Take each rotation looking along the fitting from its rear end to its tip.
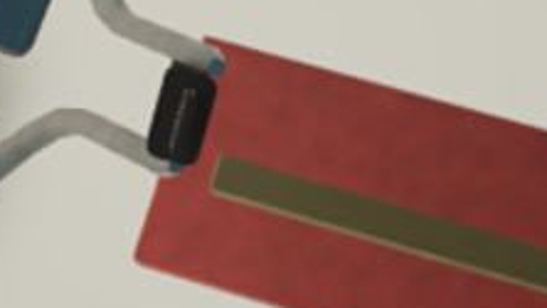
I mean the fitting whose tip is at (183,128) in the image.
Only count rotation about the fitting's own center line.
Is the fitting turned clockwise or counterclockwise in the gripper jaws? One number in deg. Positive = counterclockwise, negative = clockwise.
-6
